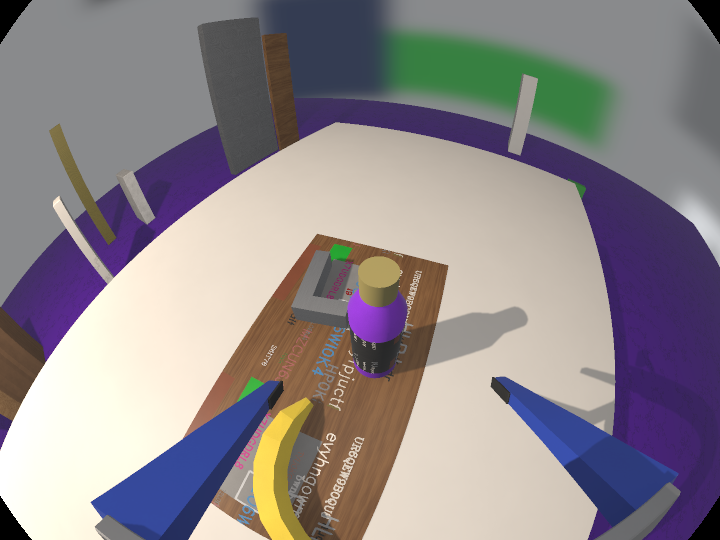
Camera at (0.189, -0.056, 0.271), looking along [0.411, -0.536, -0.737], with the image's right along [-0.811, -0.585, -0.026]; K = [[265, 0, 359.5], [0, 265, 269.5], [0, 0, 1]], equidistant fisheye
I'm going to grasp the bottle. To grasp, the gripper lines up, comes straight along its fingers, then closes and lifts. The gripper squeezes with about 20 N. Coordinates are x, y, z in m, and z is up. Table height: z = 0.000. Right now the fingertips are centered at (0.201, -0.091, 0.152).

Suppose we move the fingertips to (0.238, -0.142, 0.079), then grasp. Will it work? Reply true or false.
false

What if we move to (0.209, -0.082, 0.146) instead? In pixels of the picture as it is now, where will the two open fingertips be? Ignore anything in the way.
(264, 392) and (467, 393)

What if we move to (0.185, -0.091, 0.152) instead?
(309, 407) and (518, 395)
